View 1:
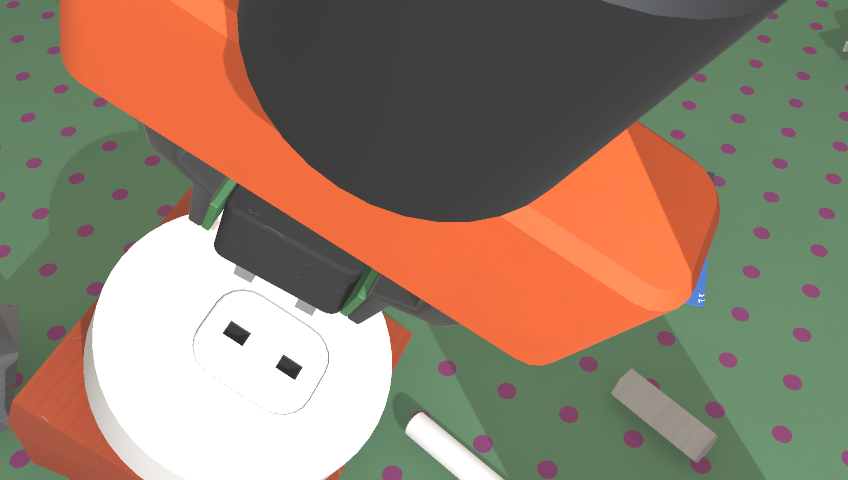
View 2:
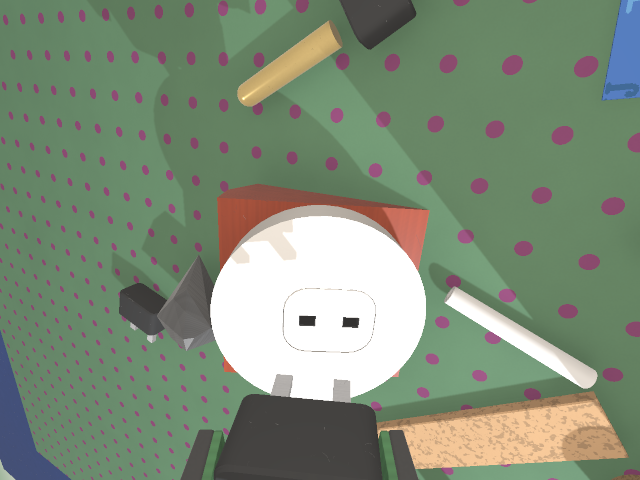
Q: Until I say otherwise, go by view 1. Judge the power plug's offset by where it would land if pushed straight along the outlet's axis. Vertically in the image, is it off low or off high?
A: High

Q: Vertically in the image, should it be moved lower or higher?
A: Lower

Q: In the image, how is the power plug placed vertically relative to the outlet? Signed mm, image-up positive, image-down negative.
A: +3.2 mm

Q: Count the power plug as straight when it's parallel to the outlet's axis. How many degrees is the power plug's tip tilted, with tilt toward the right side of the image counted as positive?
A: 6°

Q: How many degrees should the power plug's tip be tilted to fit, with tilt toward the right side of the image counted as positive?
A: -6°

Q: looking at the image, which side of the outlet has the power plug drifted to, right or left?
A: left

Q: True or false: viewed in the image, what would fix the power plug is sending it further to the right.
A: True

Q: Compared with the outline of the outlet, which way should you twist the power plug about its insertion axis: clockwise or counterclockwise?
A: Twist it clockwise.

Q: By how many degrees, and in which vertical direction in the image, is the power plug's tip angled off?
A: 4° down

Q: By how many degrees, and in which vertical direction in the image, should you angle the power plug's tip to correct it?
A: 4° up
